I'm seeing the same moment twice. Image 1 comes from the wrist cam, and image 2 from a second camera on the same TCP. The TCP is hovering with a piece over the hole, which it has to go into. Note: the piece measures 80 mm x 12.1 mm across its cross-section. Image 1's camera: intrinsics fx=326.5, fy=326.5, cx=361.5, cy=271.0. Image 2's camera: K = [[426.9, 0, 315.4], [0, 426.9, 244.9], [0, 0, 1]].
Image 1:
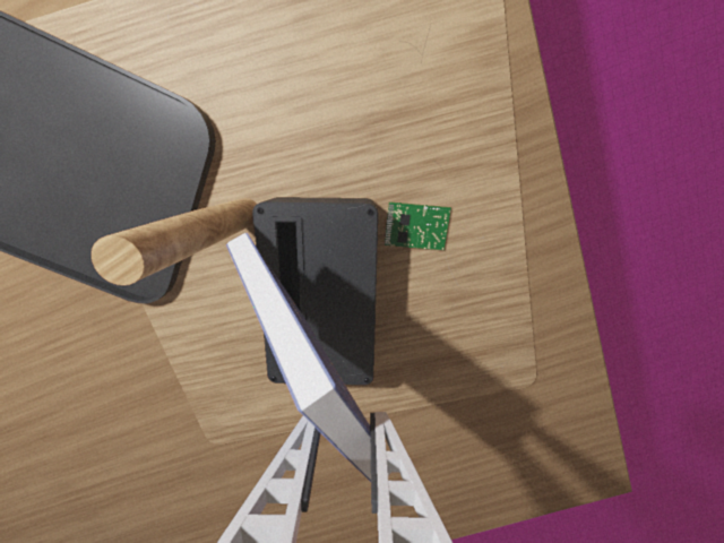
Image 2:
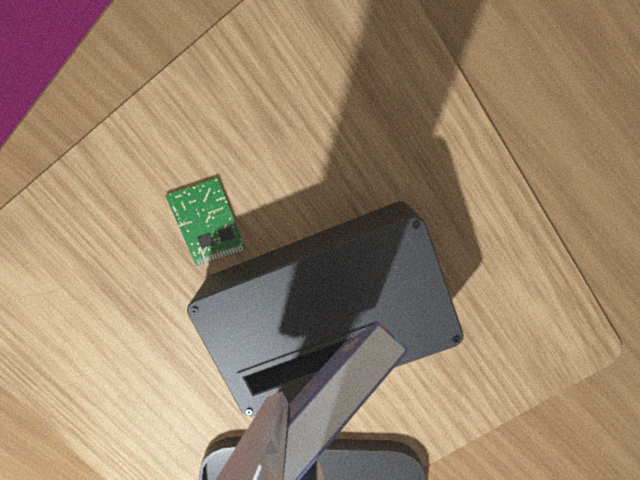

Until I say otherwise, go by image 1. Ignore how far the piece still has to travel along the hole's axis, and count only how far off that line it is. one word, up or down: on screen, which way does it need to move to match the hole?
down

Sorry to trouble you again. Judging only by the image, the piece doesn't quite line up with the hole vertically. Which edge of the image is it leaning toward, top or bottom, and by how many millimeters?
Top, 6.1 mm

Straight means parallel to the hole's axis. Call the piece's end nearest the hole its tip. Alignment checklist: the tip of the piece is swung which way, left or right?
left

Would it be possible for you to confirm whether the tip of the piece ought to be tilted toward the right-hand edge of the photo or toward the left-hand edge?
It ought to be tilted toward the right-hand edge.

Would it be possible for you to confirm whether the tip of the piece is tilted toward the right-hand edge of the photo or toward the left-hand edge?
It is tilted toward the left-hand edge.

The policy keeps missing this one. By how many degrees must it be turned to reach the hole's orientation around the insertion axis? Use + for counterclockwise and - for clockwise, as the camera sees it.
-24.1°

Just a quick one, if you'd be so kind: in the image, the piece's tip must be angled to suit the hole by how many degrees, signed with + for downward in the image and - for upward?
+14.1°

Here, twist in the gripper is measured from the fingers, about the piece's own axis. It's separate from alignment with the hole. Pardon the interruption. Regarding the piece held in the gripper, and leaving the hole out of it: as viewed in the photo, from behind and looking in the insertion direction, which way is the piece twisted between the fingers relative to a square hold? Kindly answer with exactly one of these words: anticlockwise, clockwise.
anticlockwise

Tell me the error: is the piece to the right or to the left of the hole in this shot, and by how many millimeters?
To the left, 2.0 millimeters

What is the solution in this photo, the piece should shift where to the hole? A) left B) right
B
